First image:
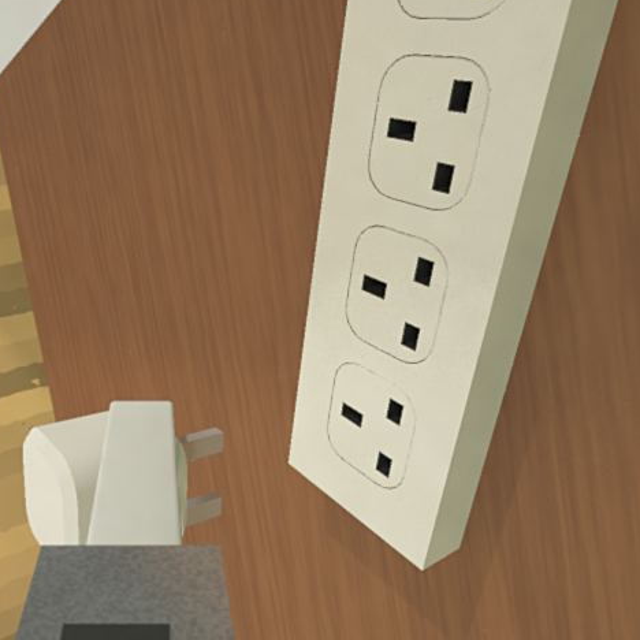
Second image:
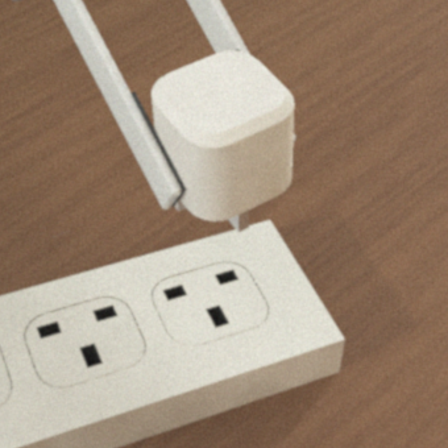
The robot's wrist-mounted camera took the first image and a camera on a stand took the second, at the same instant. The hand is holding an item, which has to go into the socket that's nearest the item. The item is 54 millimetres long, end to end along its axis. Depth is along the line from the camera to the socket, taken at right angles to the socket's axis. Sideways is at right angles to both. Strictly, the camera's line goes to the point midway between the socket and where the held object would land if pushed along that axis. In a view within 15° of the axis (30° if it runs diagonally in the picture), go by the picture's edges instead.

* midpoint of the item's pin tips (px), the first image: (202, 458)
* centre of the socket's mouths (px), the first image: (367, 425)
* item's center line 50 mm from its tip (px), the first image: (56, 499)
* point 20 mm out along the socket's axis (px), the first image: (326, 442)
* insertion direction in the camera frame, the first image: [0.86, -0.21, 0.47]
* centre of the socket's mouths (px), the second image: (210, 302)
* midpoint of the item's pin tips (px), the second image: (225, 209)
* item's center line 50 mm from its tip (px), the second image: (222, 100)
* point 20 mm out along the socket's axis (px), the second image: (211, 267)
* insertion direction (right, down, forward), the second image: [-0.04, 0.75, 0.66]
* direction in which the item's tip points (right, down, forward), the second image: [0.01, 0.71, 0.70]
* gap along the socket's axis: 62.9 mm
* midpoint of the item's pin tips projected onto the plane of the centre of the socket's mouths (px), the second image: (219, 327)
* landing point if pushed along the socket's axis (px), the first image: (341, 405)
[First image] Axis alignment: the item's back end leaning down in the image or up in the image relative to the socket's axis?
up
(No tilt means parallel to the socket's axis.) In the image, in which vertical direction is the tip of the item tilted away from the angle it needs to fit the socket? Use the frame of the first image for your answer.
Down
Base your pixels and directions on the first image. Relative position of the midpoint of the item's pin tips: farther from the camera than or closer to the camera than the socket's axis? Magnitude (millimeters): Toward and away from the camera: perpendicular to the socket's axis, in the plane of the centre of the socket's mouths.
farther, 8.0 mm
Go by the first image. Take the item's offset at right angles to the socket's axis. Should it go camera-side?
Yes.
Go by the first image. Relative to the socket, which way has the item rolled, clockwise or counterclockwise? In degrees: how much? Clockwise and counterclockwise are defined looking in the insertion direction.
counterclockwise, 9 degrees
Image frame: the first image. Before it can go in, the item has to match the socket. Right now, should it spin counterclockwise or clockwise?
clockwise
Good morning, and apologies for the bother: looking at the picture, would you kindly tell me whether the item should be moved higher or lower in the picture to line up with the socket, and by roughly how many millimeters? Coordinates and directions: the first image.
Lower, by 9.8 mm
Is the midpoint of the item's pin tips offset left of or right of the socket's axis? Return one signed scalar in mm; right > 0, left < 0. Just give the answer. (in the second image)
+4.2
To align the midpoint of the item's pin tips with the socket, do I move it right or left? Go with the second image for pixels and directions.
left
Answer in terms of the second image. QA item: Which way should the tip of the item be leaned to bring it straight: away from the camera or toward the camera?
The tip should be leaned 3° toward the camera.
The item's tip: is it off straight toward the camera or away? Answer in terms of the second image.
Away, by 3°.
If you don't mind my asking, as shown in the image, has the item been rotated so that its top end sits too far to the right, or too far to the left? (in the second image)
Its top end sits 3° too far to the left.
